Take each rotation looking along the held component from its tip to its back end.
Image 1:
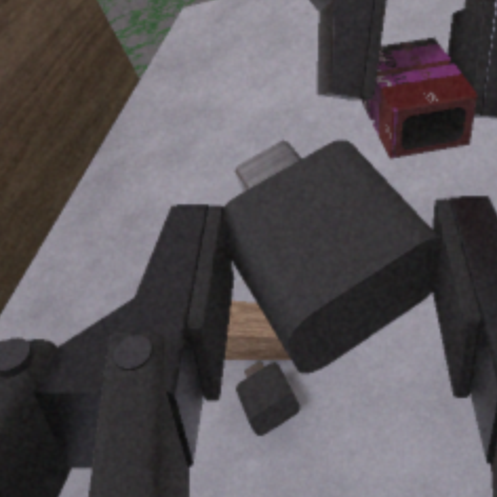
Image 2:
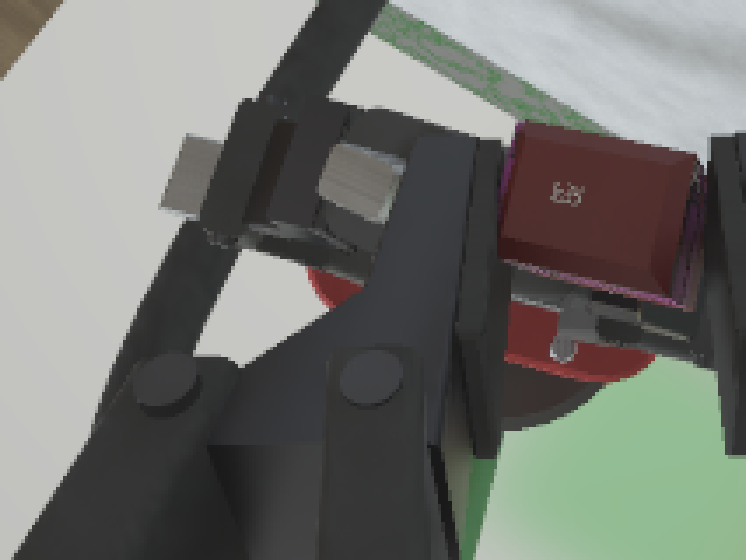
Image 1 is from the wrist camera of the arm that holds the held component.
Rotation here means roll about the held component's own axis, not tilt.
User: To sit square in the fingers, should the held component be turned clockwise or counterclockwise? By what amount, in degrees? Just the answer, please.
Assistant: counterclockwise, 7 deg

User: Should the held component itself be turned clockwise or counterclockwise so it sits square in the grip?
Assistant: counterclockwise
